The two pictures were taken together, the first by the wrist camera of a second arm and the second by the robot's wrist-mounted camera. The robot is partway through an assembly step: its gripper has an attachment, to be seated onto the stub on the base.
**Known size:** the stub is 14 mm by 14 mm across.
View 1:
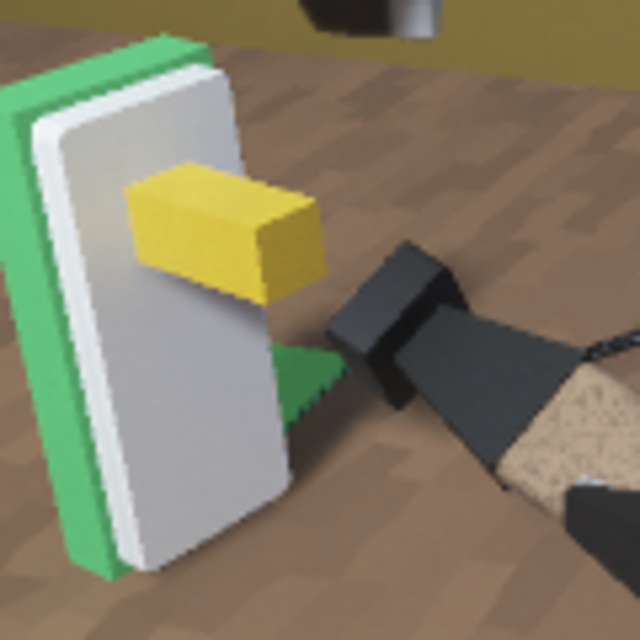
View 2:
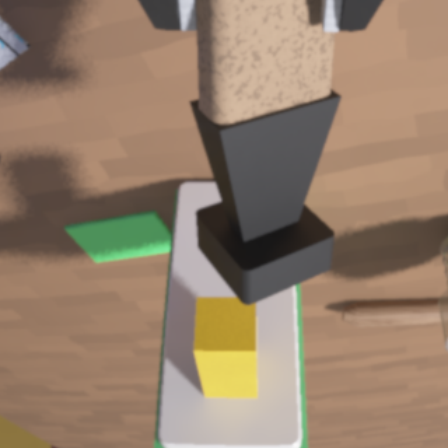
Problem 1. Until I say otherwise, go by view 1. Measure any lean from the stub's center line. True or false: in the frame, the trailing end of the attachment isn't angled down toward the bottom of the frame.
False
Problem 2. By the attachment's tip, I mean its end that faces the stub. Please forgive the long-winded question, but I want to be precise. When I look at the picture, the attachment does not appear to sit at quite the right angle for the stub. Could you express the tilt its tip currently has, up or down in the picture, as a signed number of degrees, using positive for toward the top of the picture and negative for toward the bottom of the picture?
+13°
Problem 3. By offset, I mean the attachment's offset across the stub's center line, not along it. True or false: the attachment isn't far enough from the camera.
True
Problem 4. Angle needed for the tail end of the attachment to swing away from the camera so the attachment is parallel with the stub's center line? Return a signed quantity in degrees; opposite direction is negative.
-9
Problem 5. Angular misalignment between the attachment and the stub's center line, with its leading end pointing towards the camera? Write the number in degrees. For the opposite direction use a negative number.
9
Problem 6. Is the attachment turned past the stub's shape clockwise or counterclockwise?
counterclockwise
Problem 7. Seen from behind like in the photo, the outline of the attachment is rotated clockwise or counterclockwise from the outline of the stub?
counterclockwise
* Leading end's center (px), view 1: [382, 313]
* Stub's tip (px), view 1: [292, 252]
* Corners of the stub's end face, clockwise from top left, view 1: [254, 228], [317, 200], [327, 275], [266, 305]
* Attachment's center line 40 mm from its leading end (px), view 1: [578, 444]
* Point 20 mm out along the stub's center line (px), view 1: [378, 280]
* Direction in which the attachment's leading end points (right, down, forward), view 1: [-0.79, -0.48, 0.39]
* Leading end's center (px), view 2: [263, 257]
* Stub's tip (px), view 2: [225, 323]
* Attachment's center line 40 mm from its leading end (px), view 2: [267, 63]
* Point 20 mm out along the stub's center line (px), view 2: [220, 281]
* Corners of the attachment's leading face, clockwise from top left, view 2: [195, 245], [278, 214], [334, 269], [245, 308]
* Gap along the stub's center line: 29.3 mm
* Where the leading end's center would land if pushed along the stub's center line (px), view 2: [262, 324]
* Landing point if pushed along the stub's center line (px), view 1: [253, 270]
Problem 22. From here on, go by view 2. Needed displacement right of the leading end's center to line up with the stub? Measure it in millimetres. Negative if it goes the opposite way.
-8.5
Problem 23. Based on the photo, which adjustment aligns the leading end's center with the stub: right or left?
Left
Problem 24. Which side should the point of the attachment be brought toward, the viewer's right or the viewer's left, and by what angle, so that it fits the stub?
The viewer's right, 2°
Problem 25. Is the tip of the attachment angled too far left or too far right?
Too far left
